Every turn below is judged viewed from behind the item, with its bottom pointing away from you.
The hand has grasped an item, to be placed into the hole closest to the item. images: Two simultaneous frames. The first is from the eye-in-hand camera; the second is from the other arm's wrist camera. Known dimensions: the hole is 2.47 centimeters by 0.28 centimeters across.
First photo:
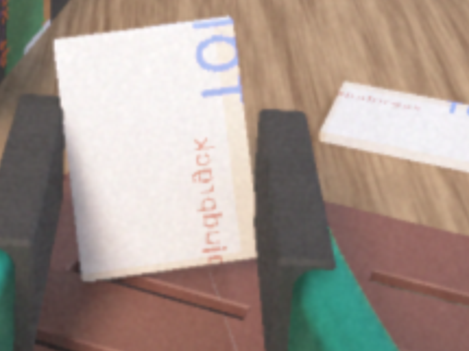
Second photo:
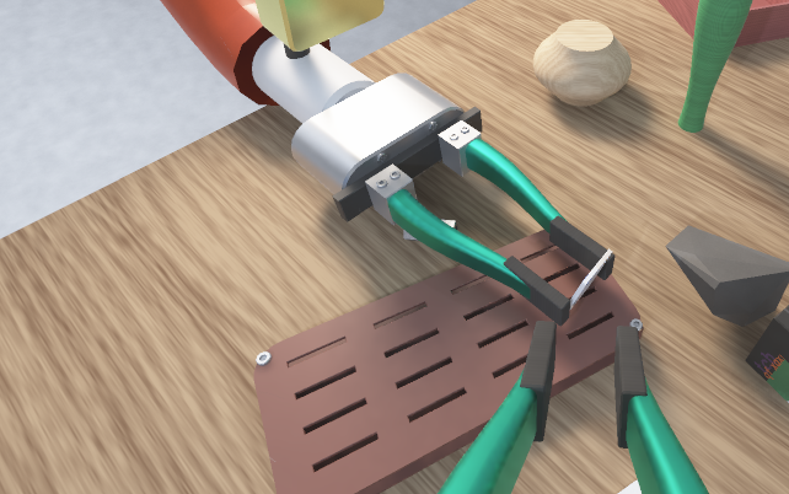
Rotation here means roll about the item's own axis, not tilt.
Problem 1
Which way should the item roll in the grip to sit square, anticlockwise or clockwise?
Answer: clockwise

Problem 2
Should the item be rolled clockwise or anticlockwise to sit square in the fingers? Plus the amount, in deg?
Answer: clockwise, 6 deg

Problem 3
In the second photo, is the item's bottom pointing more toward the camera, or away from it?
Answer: away
